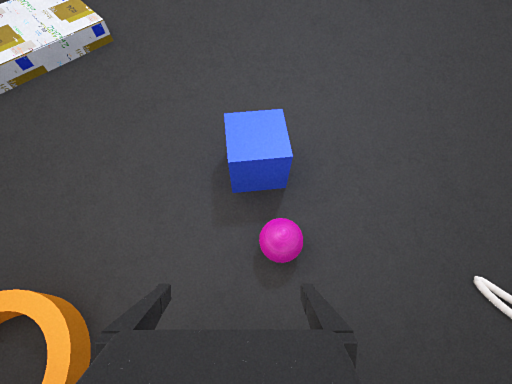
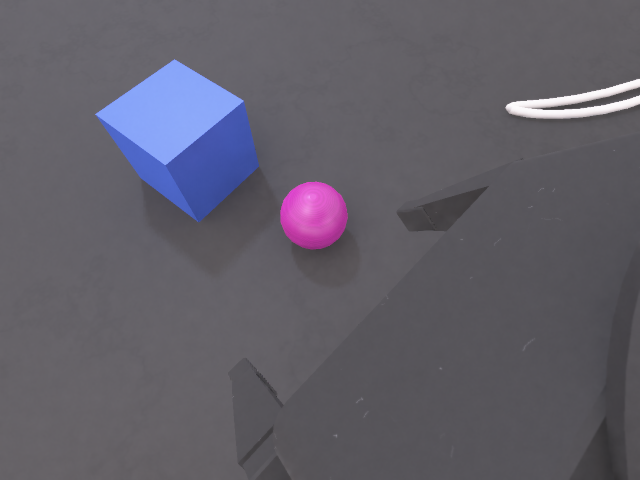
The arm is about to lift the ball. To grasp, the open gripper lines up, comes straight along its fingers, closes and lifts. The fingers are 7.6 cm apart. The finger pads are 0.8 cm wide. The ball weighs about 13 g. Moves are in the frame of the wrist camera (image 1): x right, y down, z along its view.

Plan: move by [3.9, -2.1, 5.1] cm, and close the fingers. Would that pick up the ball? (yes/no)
yes
